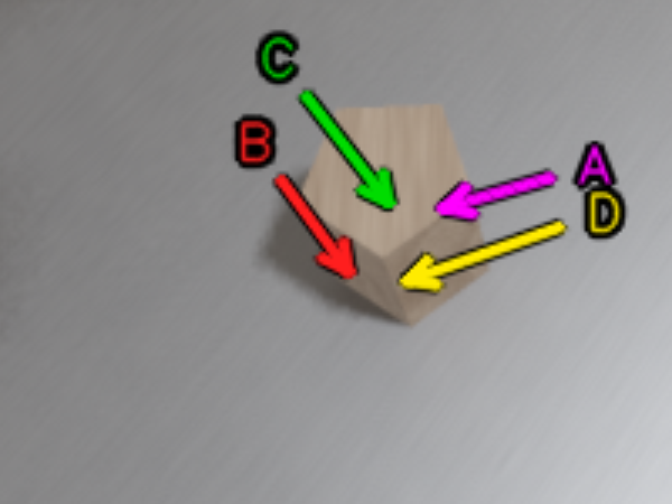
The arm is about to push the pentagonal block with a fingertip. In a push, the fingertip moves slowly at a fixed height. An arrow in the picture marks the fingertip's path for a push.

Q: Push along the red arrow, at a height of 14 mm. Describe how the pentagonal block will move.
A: It slides, and turns counterclockwise by about 35° (seen from above).
